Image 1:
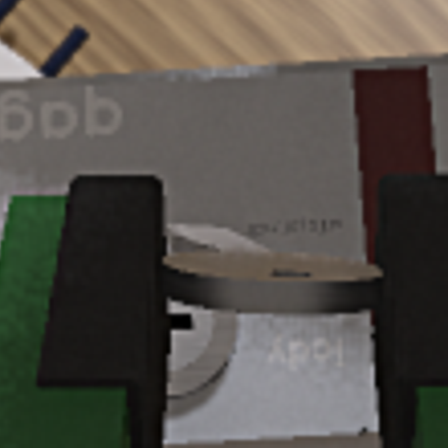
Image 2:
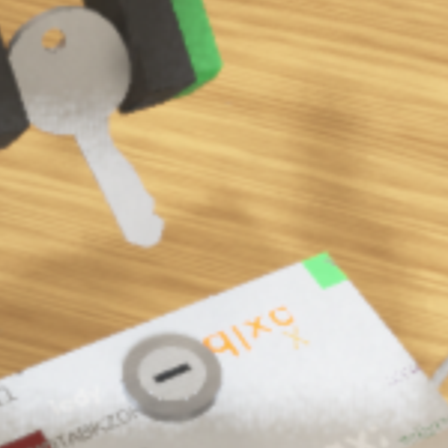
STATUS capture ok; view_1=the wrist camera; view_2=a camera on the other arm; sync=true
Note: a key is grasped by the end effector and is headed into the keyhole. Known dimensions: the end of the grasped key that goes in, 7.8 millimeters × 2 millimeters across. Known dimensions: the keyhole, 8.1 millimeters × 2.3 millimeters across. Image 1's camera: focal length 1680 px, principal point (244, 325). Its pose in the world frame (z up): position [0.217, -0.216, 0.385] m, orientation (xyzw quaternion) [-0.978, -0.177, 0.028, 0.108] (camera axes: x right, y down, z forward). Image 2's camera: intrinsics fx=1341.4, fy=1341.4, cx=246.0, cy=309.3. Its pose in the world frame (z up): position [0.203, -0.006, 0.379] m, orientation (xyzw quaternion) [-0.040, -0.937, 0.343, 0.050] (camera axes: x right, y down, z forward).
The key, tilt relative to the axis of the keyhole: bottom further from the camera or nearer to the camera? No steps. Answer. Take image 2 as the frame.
Nearer
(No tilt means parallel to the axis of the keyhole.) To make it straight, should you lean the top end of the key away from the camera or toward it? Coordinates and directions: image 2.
toward
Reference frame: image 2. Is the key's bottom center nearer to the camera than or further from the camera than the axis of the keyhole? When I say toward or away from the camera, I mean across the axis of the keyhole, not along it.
Nearer
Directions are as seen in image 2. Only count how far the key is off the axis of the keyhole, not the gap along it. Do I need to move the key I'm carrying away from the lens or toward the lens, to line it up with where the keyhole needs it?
I need to move it away from the lens.
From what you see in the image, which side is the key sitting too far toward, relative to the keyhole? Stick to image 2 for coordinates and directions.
The left
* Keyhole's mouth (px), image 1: (163, 322)
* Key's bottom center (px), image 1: (187, 233)
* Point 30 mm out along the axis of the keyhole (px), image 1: (147, 266)
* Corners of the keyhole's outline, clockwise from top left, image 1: (133, 316), (192, 312), (192, 328), (134, 332)
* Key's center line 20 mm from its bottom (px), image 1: (230, 257)
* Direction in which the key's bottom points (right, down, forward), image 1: [-0.25, -0.17, 0.95]
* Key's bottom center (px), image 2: (151, 241)
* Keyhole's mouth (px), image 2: (172, 373)
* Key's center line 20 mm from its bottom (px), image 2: (106, 150)
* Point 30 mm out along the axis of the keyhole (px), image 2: (176, 275)
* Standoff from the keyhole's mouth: 42 mm
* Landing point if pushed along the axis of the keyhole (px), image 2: (149, 384)
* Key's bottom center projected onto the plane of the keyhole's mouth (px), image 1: (202, 317)
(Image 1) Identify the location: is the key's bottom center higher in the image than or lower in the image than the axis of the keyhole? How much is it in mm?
1 mm higher
